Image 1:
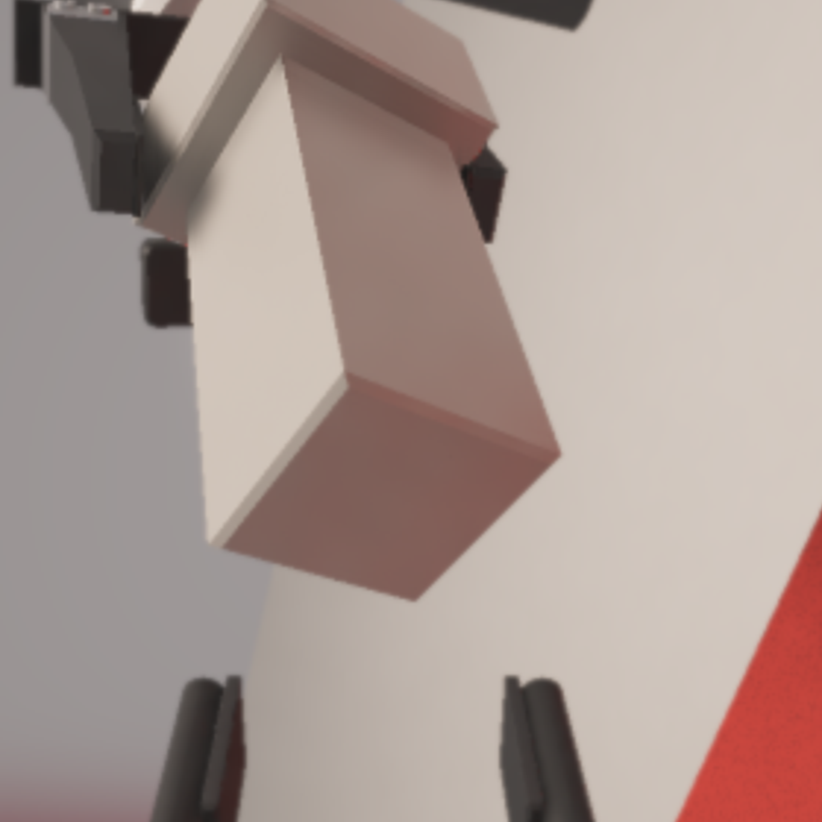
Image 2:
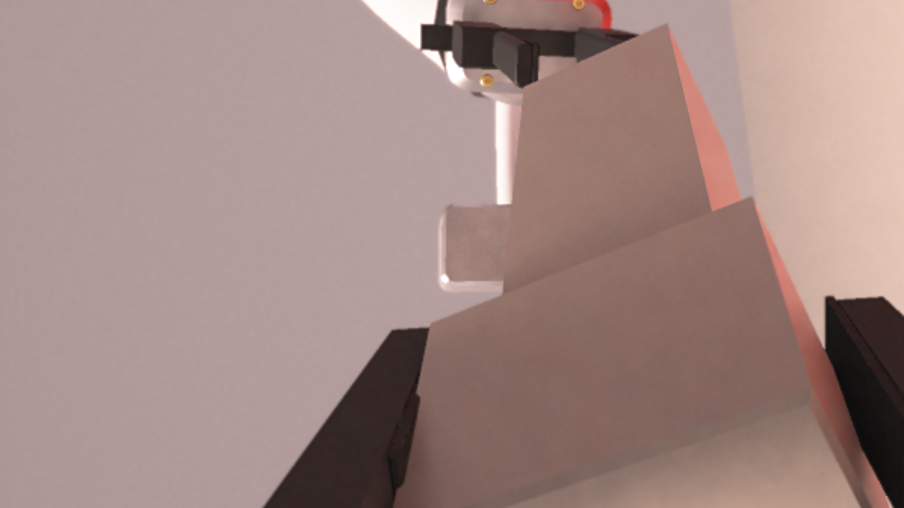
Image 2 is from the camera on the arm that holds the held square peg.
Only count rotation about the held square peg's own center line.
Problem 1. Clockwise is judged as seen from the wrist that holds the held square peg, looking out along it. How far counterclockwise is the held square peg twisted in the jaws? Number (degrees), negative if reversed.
22
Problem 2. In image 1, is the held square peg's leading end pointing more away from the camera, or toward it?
Toward
